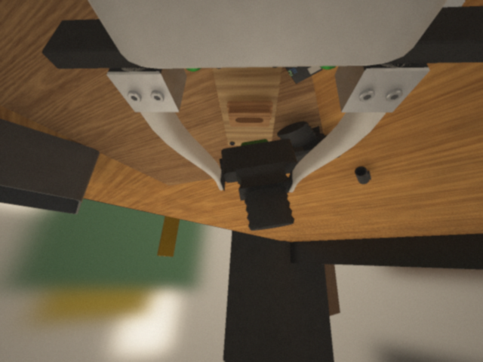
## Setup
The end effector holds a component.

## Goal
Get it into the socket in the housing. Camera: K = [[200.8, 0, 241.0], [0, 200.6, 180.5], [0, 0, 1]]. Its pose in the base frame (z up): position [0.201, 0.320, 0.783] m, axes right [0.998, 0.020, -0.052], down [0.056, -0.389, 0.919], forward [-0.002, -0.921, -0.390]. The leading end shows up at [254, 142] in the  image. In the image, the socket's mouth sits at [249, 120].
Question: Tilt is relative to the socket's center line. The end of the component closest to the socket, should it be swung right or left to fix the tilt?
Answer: It should be swung right.
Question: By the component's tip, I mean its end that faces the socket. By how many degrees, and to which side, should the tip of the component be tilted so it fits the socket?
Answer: 11° to the right
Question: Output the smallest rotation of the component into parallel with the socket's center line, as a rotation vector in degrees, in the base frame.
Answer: [3, -11, 0]
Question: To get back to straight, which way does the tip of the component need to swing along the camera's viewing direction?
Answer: Toward the camera
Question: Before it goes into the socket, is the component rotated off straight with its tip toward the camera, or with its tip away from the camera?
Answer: It's rotated with its tip away from the camera.
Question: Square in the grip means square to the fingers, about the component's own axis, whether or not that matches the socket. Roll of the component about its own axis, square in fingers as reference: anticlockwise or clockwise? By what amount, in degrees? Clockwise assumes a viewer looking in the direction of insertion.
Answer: 0 degrees
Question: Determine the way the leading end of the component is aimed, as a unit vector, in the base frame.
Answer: [-0.20, -0.05, -0.98]
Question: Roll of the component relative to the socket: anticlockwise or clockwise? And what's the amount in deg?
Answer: 0 degrees
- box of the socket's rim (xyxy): [235, 117, 263, 122]
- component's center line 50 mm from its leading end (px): [265, 195]
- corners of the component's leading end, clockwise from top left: [241, 142], [267, 138], [266, 142], [241, 146]
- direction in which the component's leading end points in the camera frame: [-0.15, -0.89, 0.43]
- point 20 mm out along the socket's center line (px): [248, 138]
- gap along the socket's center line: 23.8 mm
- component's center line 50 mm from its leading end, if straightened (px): [252, 197]
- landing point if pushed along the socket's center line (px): [254, 120]
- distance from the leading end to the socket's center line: 4.9 mm
